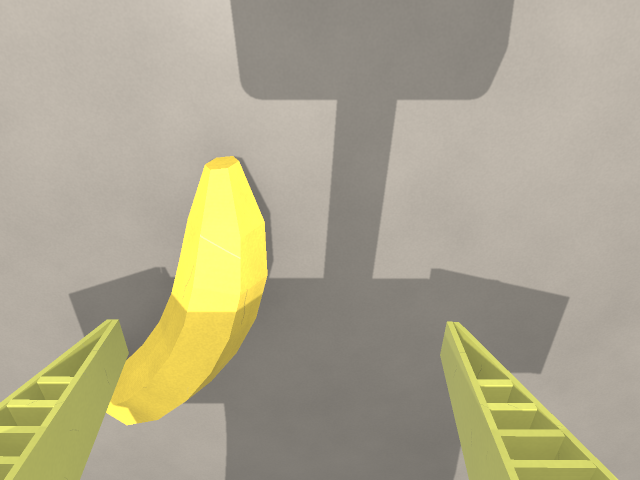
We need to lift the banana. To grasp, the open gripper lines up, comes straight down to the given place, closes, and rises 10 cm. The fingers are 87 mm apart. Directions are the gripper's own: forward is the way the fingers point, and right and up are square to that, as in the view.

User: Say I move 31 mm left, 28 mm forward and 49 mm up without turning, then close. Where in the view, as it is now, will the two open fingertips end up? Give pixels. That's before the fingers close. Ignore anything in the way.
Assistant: (2, 128) and (329, 130)

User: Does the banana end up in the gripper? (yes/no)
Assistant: no
